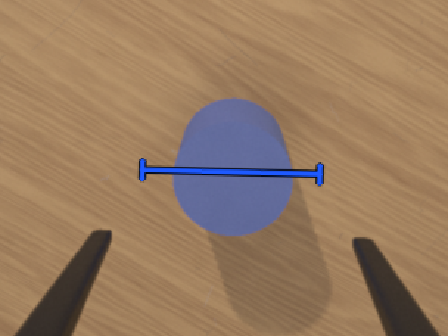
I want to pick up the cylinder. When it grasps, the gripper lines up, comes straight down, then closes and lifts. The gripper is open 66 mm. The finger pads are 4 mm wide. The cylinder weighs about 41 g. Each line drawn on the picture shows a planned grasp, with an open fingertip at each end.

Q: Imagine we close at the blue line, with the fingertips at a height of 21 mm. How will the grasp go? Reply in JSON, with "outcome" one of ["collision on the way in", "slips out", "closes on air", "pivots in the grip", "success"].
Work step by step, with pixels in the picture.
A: Open fingertips: (142, 169) and (319, 174)
Way in: clear.
The fingers overlap it by 12 mm from their tips.
Width at the pads: 41 mm
Once gripped, the pads press on it about 5° from head-on.
Weight: about 41 g
Center of mass: (232, 162), 2 mm horizontally from the middle of where it's gripped
The pads can hold that.
Answer: {"outcome": "success"}
